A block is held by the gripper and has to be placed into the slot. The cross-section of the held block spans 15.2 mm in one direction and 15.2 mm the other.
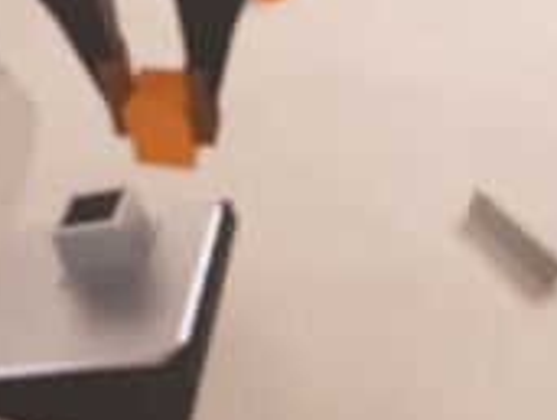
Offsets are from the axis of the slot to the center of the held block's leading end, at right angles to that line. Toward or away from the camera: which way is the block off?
Toward the camera

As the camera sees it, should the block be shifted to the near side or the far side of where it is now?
the far side

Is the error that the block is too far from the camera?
No

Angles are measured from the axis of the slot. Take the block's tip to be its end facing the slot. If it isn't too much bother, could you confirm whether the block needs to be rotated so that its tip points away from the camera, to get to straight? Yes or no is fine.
No

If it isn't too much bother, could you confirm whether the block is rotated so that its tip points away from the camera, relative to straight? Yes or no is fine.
Yes

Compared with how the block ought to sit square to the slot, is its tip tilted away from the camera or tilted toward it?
Away from the camera

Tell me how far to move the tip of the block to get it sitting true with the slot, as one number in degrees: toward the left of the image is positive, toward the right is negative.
-5.1°

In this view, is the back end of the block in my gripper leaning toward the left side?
No

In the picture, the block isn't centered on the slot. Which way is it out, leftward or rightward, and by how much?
Rightward, 25.2 mm
